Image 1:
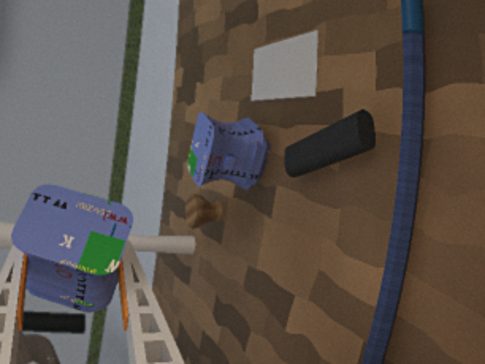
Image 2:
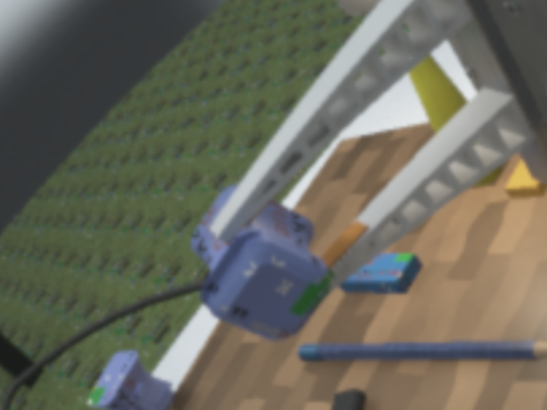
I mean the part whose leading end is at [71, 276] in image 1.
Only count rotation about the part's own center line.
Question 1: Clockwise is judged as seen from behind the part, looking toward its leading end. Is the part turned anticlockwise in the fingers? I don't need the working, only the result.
No

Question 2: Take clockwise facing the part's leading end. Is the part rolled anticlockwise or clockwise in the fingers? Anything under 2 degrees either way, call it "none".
Anticlockwise

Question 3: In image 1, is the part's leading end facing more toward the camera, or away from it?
Away

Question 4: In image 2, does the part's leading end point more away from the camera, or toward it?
Toward

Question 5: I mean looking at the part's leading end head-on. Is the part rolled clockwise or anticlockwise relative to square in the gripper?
Anticlockwise
